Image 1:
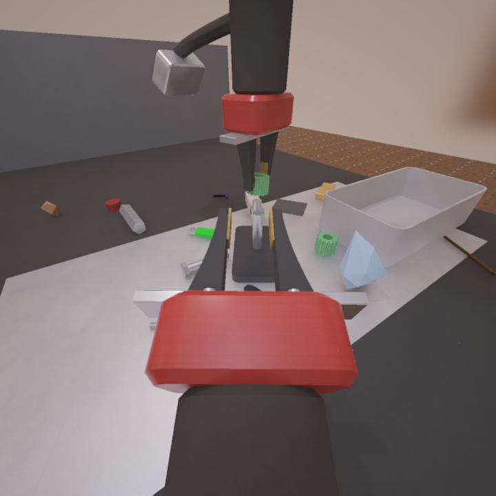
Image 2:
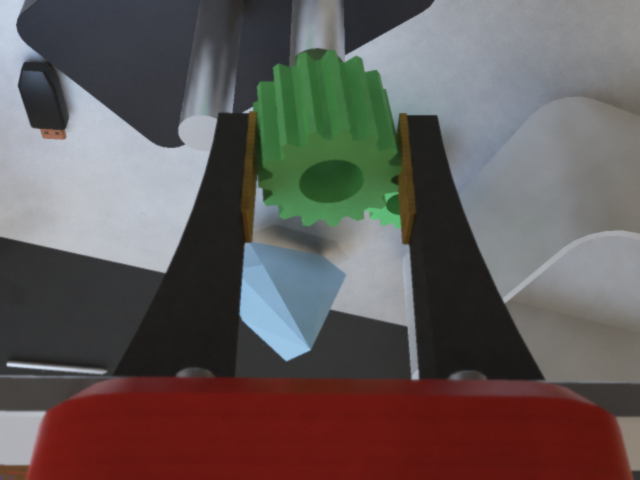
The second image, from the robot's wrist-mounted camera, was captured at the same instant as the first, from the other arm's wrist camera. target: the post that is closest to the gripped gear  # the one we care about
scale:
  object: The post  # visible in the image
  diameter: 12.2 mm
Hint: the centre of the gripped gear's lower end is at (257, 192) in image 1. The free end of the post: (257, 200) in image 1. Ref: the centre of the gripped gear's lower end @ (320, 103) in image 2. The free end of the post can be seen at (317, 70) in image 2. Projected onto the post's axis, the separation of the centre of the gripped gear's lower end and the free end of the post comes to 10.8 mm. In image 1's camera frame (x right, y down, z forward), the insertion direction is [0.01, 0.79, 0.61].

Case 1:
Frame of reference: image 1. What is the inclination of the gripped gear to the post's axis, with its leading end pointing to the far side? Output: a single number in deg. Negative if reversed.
-5
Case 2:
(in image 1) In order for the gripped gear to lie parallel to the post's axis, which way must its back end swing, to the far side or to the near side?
near side
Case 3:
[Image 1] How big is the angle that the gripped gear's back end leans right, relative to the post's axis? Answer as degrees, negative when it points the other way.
3
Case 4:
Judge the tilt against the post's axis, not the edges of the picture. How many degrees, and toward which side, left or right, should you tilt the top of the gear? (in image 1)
3 degrees, left
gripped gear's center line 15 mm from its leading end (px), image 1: (258, 180)
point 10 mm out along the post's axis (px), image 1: (257, 193)
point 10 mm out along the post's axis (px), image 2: (316, 102)
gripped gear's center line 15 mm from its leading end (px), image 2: (327, 156)
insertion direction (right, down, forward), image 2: [0.00, -0.80, 0.59]
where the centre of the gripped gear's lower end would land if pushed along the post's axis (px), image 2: (320, 69)
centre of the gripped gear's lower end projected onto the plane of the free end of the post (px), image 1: (257, 200)
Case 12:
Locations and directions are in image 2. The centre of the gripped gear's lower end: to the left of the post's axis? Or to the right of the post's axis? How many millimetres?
1 mm right
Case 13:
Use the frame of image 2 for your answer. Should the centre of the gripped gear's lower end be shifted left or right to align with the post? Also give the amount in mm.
1 mm left
